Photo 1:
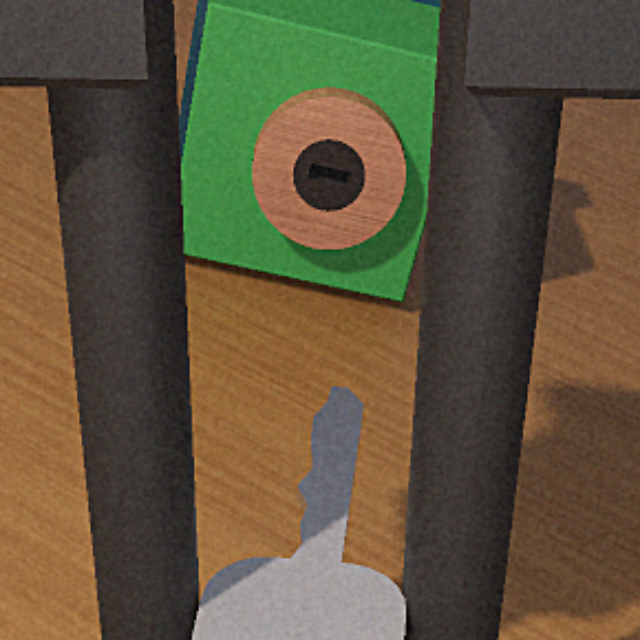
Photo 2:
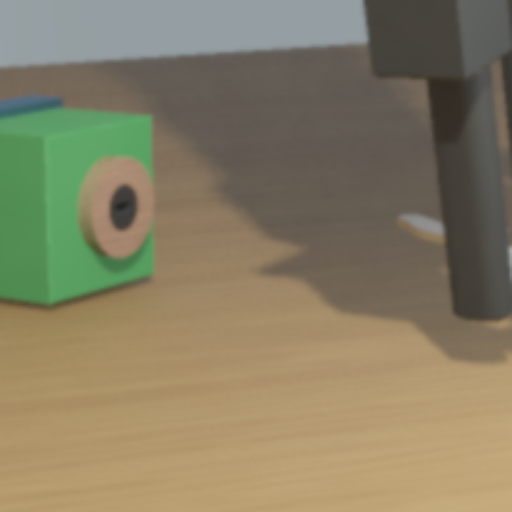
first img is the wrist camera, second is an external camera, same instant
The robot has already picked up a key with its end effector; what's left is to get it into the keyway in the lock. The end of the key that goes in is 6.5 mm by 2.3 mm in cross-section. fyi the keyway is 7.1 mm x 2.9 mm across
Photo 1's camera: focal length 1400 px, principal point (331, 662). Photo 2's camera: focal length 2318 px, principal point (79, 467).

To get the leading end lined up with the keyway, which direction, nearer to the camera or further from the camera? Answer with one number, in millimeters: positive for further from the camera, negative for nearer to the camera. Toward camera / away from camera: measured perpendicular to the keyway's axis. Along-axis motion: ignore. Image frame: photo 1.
4.7
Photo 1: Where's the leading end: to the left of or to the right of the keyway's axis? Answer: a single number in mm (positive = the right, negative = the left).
1.0
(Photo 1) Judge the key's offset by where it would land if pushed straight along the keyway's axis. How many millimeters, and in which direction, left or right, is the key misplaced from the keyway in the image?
1.0 mm, right
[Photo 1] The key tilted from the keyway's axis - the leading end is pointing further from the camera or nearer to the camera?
Nearer
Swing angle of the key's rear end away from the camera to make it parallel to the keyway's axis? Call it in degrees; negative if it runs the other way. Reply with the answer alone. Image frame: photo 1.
-9
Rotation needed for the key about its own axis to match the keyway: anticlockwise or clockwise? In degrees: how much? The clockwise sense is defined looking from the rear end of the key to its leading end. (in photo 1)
12 degrees clockwise
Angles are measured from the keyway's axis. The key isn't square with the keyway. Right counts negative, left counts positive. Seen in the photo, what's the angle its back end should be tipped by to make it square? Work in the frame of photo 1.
-7°
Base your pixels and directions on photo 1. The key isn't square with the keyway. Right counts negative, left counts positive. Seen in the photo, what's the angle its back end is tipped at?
7°
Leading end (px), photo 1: (339, 394)
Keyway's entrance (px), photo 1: (329, 175)
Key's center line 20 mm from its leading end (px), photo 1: (321, 504)
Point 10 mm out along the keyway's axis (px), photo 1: (329, 198)
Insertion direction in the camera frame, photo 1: [-0.01, -0.64, 0.77]
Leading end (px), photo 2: (400, 220)
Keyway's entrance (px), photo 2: (123, 207)
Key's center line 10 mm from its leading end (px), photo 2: (434, 232)
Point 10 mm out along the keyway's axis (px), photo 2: (153, 211)
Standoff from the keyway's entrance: 85.3 mm
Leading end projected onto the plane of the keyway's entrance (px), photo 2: (122, 189)
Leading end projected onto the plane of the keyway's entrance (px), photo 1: (334, 148)
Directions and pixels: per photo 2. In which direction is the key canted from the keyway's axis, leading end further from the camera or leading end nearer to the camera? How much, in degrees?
2 degrees further
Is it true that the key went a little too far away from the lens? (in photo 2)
No
